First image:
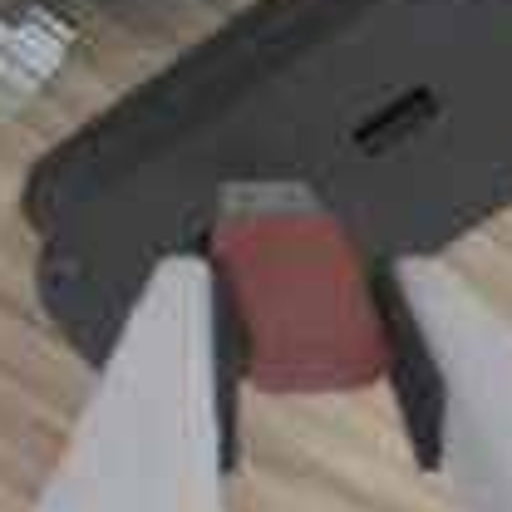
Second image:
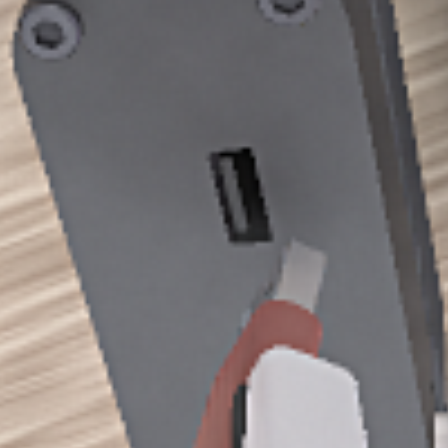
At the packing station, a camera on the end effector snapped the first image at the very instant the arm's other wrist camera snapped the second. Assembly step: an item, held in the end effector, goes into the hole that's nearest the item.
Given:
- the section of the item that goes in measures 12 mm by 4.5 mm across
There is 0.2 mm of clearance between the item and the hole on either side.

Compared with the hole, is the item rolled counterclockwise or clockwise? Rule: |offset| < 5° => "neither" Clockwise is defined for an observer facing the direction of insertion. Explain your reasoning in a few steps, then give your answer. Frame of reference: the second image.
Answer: Across its tip, its midline runs from (267, 275) to (304, 292)
Matched to the hole, that would run from (265, 284) to (306, 282)
So it's rolled about 36° clockwise
=> Clockwise

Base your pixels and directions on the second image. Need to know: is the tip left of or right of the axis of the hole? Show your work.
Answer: Tip at (285, 283), hole at (241, 197)
Gap along the axis ≈ 6.6 mm
Pushed straight in, it lands at (289, 248)
Its miss has a component of 54.2 px right
Scale that way ≈ 9.08 px/mm
Offset = 54.2 / 9.08 = 6.0 mm
=> Right

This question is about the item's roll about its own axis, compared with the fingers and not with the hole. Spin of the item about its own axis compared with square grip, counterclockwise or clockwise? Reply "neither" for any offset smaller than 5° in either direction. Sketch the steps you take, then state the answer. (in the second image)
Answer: Across its tip, its midline runs from (267, 275) to (304, 292)
Square in the fingers, that would run from (267, 275) to (304, 292)
So it's rolled about 0°
=> neither

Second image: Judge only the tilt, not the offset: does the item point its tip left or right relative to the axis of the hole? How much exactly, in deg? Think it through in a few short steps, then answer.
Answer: Tip at (285, 283)
10 mm back along its center line: (270, 342)
If it were straight, that would be at (279, 342)
The difference has a component of 9.2 px left
At about 9.72 px/mm, that's 9.2 / 9.72 = 0.9 mm
Its tail end leans asin(0.9 / 10) = 5° that way, so its tip points right
=> Right, 5°

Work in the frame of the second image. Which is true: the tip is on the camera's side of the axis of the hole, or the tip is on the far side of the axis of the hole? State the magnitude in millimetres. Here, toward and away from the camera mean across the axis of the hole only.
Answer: Far side, 6.0 mm

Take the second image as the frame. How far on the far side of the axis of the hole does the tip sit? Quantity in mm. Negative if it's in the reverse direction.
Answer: +6.0
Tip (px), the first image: (261, 196)
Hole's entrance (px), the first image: (231, 232)
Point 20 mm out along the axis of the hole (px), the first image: (240, 285)
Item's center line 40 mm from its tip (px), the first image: (310, 340)
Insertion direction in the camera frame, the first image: [-0.05, -0.35, 0.93]
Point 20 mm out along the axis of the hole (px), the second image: (224, 309)
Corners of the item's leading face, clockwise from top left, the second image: (290, 236), (328, 254), (281, 329), (244, 312)
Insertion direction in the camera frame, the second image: [0.10, -0.55, 0.83]
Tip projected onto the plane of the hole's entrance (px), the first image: (258, 181)
